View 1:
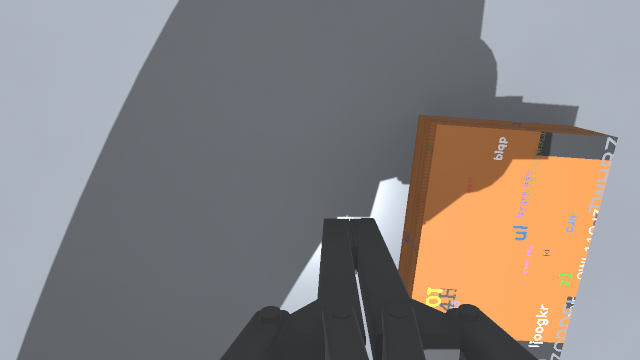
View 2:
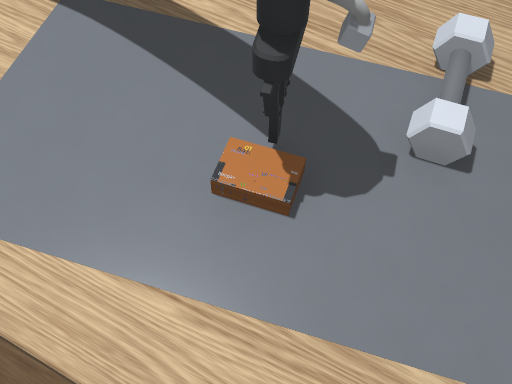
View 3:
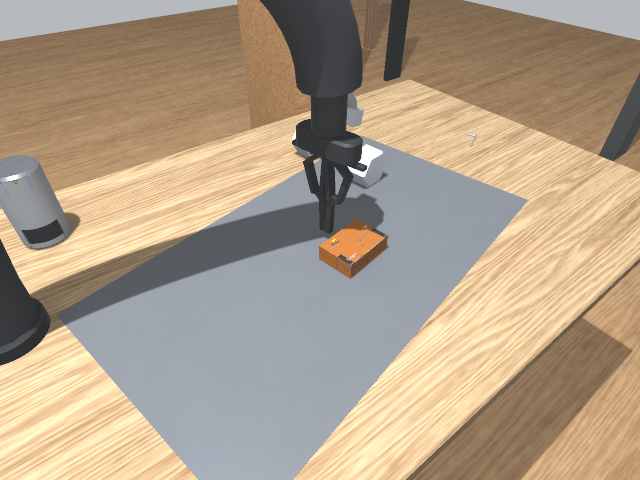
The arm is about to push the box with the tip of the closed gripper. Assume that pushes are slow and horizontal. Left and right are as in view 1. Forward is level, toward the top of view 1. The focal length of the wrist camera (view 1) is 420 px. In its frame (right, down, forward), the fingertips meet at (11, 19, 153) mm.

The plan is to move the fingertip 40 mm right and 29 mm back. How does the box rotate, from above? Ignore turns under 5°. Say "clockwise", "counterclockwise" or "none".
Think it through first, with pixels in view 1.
The push goes from (348, 230) to (451, 302).
In view 1, it goes mostly right.
The center of mass is at (488, 237). Projected to the push's height, it's at (491, 240).
The push's line passes below the center of mass.
Pushing right, below the center of mass, turns it counterclockwise.
Answer: counterclockwise
